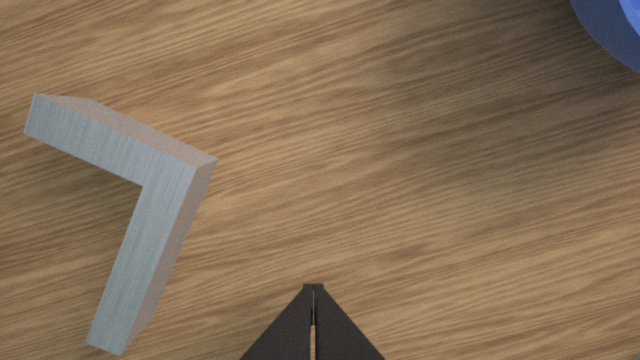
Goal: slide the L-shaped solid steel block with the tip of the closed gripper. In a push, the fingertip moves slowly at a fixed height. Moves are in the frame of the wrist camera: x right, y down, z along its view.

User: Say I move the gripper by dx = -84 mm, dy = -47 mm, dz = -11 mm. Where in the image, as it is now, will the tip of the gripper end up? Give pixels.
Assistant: (136, 202)

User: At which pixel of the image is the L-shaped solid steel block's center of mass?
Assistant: (142, 213)

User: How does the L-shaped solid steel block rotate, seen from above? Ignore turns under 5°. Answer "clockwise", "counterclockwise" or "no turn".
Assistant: counterclockwise
